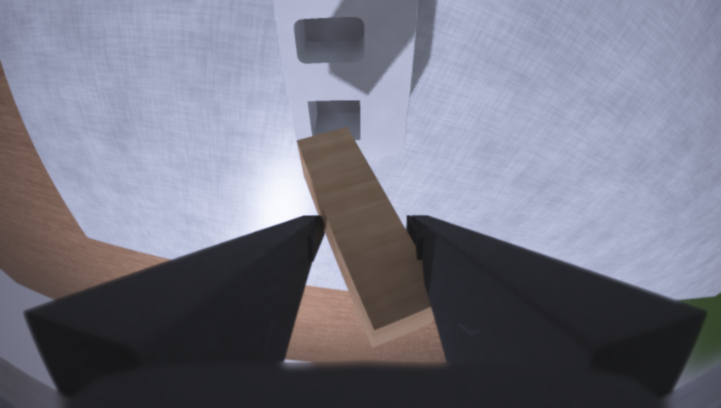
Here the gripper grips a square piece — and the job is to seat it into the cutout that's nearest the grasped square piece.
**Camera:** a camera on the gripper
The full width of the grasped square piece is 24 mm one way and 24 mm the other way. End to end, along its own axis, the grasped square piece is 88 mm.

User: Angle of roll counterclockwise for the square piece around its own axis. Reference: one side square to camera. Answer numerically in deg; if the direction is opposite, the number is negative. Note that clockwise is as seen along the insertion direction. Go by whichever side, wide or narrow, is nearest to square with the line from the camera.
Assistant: -13

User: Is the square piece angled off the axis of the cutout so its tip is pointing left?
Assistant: Yes

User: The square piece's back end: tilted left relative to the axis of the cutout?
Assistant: No

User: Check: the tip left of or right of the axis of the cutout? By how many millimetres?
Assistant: 3.4 mm left

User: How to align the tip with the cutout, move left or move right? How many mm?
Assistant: 3.4 mm right

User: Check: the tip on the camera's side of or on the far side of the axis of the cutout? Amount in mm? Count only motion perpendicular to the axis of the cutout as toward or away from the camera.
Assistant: 0.6 mm to the far side
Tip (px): [324, 152]
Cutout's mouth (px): [335, 121]
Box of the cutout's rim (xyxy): [307, 100, 360, 140]
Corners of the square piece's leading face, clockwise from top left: [296, 140], [347, 126], [348, 163], [303, 176]
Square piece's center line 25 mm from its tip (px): [341, 190]
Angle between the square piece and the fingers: 46°

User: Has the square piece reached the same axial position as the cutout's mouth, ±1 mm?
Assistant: No
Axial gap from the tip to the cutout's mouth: 24.4 mm
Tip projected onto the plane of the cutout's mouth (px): [328, 121]
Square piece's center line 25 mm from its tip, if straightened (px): [319, 192]
